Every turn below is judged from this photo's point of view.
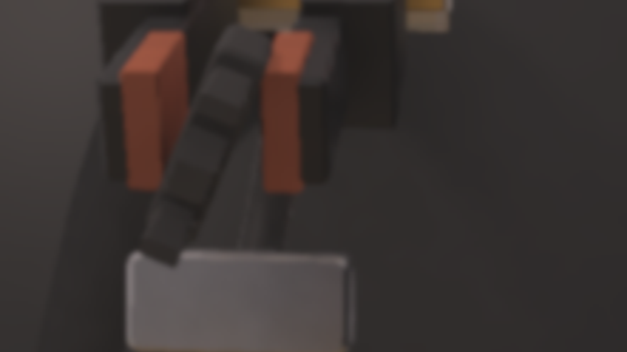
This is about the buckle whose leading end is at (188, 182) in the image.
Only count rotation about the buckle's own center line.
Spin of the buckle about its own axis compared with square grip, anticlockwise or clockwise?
Clockwise
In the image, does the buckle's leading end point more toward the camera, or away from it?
Toward
